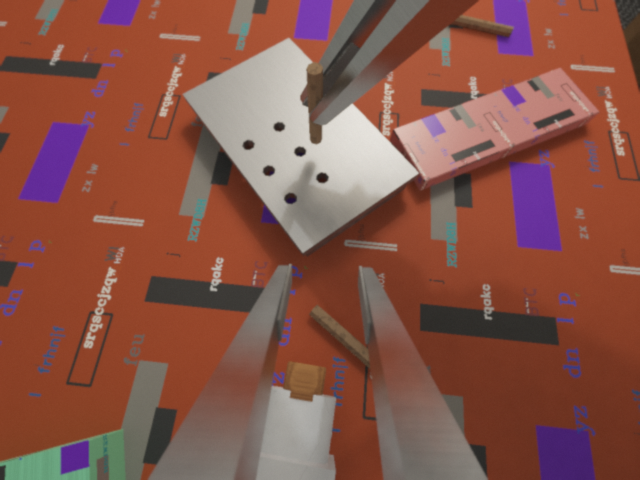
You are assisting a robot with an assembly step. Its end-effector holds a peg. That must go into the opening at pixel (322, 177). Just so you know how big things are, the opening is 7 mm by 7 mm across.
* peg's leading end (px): [315, 139]
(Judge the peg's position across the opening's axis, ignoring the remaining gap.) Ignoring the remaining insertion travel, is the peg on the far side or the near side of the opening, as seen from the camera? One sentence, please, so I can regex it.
It is on the far side.
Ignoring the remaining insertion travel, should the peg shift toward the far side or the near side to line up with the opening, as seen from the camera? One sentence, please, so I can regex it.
It should shift toward the near side.
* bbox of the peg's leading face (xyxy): [309, 134, 322, 144]
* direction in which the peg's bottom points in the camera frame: [0.00, 0.34, 0.94]
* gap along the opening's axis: 11.4 mm
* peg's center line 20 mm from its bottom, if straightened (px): [315, 114]
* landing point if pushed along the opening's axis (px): [316, 151]
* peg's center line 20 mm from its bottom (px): [315, 114]
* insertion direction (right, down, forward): [0.00, 0.34, 0.94]
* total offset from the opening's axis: 18.3 mm
